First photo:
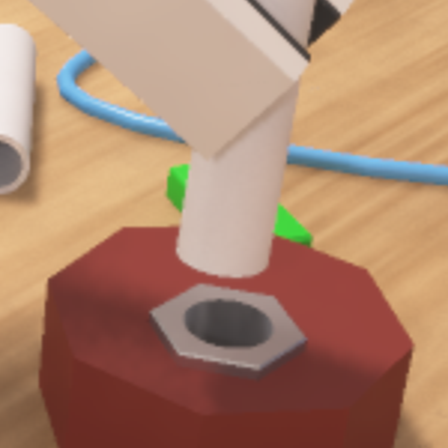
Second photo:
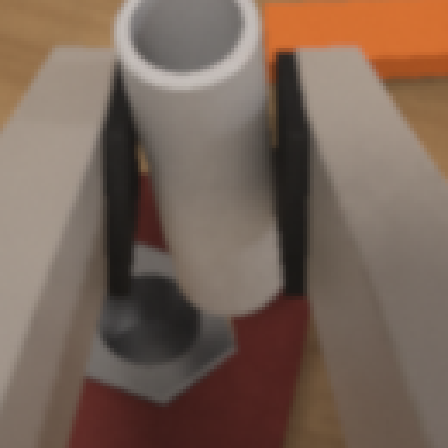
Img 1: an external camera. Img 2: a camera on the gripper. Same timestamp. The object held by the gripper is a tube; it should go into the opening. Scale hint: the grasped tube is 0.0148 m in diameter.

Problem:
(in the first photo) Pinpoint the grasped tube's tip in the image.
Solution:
[222, 256]

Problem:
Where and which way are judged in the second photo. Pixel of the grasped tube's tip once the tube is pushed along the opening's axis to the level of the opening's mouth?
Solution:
[228, 319]

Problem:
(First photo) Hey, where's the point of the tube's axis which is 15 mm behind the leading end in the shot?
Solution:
[236, 170]

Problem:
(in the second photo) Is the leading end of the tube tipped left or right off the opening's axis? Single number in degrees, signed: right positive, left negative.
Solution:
5

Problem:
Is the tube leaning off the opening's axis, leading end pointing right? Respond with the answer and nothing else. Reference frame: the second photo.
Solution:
Yes

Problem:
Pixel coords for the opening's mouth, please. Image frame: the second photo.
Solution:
[149, 319]

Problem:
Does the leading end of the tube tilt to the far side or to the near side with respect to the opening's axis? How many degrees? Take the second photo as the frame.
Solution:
0°

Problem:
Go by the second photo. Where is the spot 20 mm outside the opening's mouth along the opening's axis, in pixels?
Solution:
[144, 266]

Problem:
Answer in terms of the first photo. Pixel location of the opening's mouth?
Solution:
[228, 323]

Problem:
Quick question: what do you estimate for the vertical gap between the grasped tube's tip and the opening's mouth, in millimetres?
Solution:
19.6

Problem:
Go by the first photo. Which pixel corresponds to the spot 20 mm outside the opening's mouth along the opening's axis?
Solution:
[243, 222]

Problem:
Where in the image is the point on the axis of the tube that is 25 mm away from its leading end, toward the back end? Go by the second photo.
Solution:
[215, 184]

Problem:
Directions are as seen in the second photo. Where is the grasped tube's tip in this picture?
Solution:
[230, 267]

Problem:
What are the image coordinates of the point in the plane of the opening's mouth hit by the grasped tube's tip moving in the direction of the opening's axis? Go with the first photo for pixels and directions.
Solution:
[208, 357]

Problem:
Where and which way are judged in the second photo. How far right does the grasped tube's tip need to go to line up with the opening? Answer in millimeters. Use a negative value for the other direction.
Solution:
-11.7

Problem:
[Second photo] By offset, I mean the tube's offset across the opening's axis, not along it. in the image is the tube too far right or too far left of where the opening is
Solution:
too far right

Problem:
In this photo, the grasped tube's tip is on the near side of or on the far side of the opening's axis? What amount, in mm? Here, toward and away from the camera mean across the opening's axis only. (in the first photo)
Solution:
11.4 mm to the near side
